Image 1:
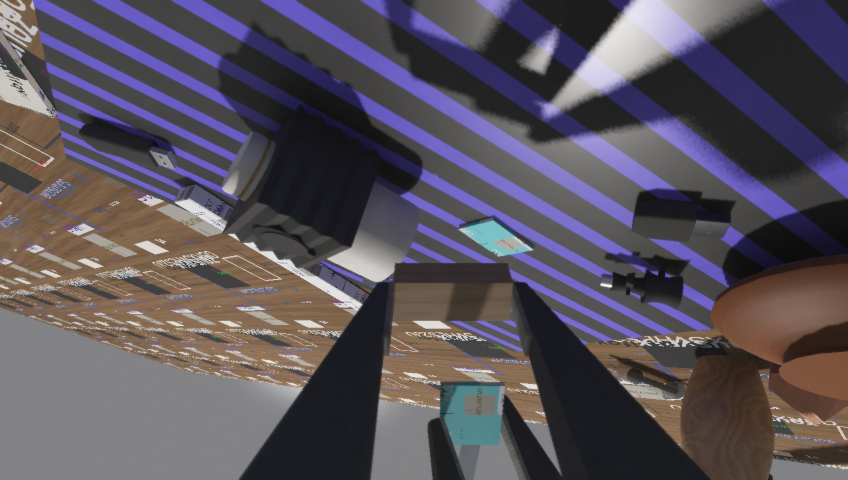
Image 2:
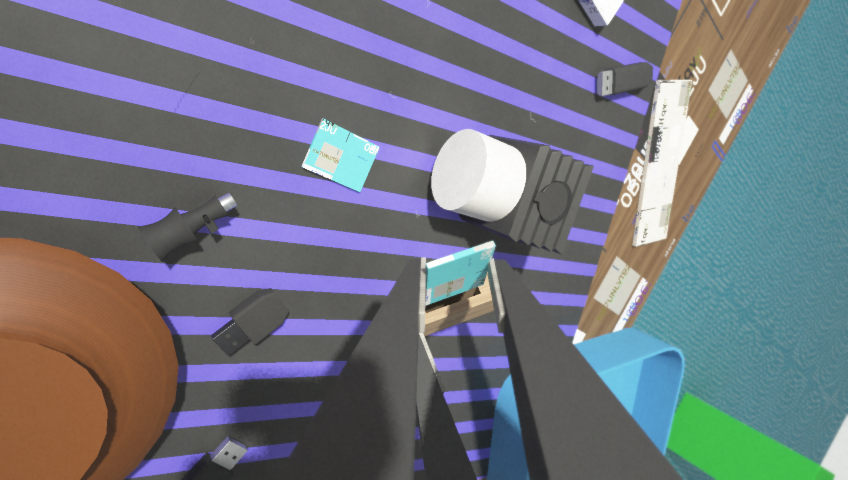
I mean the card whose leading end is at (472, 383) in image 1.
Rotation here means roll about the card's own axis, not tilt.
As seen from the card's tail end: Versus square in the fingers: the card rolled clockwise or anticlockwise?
anticlockwise
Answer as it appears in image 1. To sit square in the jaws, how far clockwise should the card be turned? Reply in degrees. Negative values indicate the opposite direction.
-22
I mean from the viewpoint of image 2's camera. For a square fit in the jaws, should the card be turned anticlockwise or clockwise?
clockwise
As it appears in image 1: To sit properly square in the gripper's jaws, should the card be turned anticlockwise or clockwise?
anticlockwise
